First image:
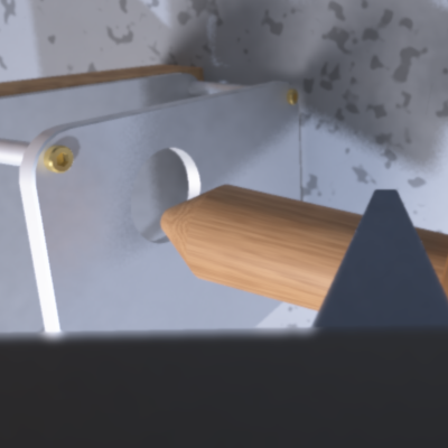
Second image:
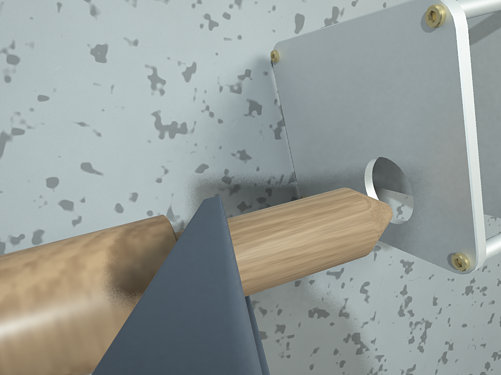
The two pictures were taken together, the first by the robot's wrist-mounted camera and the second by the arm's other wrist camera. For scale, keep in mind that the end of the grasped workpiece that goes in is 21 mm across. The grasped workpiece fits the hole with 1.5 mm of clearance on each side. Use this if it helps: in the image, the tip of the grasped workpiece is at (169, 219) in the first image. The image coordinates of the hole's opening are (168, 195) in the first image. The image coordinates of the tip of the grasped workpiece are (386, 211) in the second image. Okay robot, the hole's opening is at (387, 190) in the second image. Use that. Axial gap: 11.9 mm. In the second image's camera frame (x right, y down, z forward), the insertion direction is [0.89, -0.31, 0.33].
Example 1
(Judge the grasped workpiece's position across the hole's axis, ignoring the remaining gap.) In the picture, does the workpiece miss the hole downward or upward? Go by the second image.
It misses downward in the picture.
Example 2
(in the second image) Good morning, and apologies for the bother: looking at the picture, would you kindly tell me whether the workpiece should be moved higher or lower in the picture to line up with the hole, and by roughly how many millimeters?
Higher, by 6 mm
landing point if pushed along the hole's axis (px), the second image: (416, 199)
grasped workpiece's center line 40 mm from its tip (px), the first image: (334, 261)
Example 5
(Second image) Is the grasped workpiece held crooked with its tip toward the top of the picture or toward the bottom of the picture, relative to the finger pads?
down
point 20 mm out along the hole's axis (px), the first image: (237, 206)
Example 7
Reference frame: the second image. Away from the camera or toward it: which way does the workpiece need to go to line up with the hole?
away
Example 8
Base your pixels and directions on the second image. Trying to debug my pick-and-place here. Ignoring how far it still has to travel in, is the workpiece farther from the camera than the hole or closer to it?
Closer
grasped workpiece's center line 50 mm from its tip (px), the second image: (233, 257)
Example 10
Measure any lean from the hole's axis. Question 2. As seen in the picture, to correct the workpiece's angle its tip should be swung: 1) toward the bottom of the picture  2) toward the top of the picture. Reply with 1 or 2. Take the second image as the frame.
2
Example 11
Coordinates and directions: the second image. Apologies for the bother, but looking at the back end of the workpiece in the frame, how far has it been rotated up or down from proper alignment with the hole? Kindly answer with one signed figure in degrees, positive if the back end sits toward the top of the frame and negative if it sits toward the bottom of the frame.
+5°
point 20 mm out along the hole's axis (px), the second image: (338, 209)
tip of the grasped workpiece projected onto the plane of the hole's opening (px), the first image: (126, 211)
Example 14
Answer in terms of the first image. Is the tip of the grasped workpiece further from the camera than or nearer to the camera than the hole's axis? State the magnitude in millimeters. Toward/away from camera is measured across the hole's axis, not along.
nearer, 12 mm
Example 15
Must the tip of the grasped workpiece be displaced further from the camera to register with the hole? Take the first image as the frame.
yes
